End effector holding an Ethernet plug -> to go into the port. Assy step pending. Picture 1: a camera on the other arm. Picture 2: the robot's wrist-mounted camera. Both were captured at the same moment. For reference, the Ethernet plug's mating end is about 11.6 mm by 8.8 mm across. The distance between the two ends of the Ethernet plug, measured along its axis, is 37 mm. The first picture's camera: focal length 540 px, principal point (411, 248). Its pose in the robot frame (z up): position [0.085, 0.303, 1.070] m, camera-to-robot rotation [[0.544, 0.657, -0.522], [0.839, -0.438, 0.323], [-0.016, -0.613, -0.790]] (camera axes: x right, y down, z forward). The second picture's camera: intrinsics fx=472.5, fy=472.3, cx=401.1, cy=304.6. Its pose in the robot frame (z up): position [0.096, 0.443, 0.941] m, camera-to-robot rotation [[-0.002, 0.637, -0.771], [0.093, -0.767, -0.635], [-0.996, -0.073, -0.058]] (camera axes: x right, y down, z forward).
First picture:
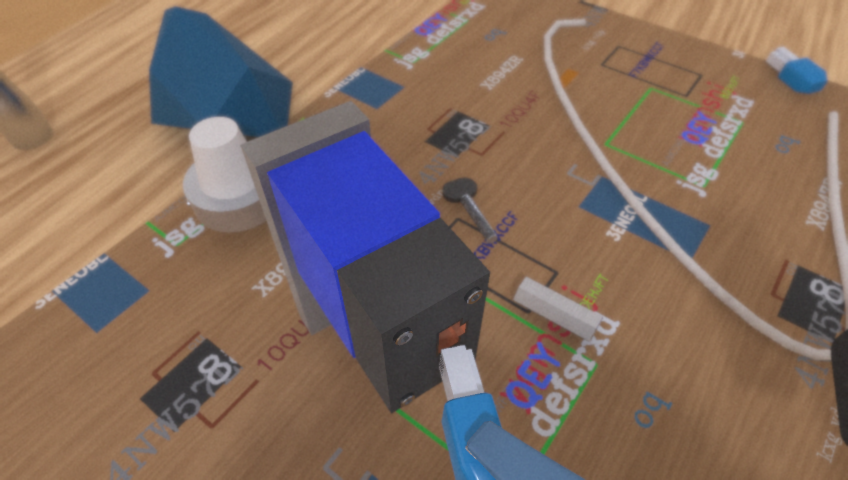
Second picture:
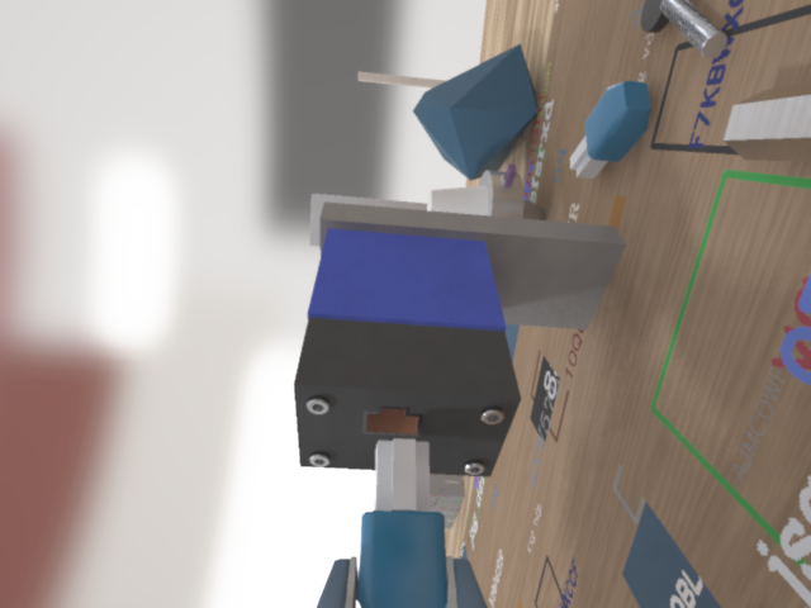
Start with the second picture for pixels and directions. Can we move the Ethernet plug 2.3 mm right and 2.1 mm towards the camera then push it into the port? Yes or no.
No. That move goes the wrong way. Swing the Ethernet plug's rear end 21° towards the camera, pivoting on its tip. Move the Ethernet plug 2.3 mm left and 2.1 mm towards the camera. Then push it straight in.
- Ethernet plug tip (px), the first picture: (451, 355)
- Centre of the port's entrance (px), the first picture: (449, 337)
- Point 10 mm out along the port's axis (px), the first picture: (470, 364)
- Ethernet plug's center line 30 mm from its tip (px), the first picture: (481, 464)
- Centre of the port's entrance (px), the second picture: (392, 424)
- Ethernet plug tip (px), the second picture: (401, 444)
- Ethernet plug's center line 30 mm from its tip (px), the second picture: (401, 594)
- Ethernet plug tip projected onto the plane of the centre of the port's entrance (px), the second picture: (401, 429)
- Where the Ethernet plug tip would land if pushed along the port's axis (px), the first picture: (443, 345)

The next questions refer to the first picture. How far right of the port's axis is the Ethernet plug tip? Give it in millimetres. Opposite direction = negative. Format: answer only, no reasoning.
-2.6

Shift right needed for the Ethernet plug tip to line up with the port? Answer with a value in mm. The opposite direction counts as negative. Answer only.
2.6
